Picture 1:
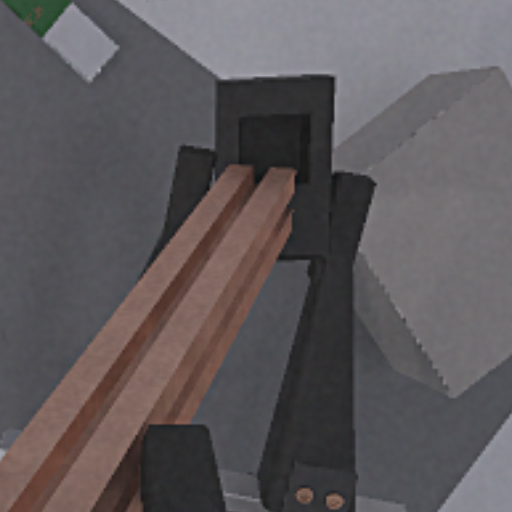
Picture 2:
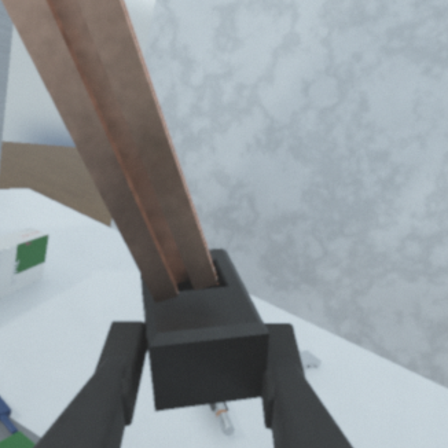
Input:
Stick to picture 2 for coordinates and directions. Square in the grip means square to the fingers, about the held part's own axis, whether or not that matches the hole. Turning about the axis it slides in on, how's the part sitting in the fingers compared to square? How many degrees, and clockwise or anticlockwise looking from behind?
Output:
4.1 degrees anticlockwise

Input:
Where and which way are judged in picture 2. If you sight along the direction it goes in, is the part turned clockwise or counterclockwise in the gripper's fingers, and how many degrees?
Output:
Counterclockwise, 4.1 degrees

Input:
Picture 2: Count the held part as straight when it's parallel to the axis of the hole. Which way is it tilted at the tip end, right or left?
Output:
right

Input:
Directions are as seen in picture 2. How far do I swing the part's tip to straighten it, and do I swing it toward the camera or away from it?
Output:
14.6°, toward the camera

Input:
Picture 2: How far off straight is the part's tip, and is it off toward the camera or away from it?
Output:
14.6°, away from the camera

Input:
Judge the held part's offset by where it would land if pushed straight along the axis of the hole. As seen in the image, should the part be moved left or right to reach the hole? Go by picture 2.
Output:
Right

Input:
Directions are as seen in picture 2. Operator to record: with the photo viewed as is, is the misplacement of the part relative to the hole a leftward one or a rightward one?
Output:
Leftward

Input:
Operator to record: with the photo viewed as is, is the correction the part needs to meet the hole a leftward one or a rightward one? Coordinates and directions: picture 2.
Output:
Rightward

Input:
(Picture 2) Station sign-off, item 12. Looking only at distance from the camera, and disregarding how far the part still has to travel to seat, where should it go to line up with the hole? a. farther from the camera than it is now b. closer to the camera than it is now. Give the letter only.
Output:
a

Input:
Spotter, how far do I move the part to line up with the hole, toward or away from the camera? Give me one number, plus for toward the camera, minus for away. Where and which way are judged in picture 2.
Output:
-10.1 mm

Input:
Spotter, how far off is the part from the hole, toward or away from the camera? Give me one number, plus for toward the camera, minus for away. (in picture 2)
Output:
+10.1 mm
